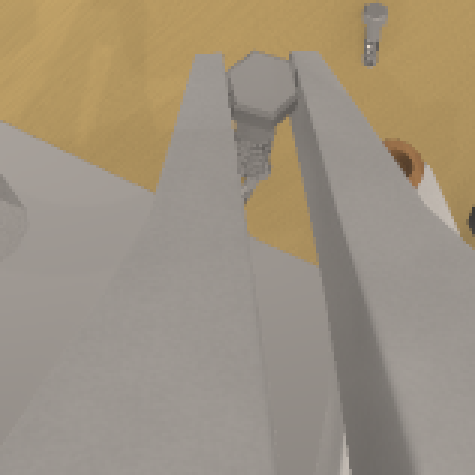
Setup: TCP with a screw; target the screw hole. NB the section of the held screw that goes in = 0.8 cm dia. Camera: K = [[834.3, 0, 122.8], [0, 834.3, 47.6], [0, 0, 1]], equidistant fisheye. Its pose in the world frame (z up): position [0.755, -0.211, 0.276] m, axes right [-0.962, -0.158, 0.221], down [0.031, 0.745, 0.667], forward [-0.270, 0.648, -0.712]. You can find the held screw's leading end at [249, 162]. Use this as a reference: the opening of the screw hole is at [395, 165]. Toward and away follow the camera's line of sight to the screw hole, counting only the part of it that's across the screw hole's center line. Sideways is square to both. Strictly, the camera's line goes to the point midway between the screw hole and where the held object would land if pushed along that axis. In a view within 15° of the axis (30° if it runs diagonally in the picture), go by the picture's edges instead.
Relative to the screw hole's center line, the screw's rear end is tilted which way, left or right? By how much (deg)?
1.1 deg left
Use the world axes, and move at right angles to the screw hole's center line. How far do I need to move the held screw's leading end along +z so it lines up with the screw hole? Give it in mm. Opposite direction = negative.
8.5
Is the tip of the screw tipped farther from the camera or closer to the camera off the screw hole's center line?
farther
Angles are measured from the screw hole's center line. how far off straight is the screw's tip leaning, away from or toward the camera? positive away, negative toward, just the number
+2.9°
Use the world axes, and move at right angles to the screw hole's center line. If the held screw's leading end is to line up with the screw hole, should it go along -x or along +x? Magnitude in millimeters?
32.0 mm -x
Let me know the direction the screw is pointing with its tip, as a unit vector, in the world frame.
[-0.29, 0.92, -0.26]
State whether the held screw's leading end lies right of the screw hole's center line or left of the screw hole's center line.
left
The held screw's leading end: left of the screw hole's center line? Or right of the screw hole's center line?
left
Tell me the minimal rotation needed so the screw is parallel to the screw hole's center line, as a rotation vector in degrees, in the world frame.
[2, 0, -3]
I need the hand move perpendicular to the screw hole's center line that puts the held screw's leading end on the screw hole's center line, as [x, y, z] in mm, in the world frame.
[-32.0, -6.1, 8.5]
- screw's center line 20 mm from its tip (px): [256, 123]
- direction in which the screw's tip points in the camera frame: [0.07, 0.51, 0.86]
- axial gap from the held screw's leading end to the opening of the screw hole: 2.6 mm
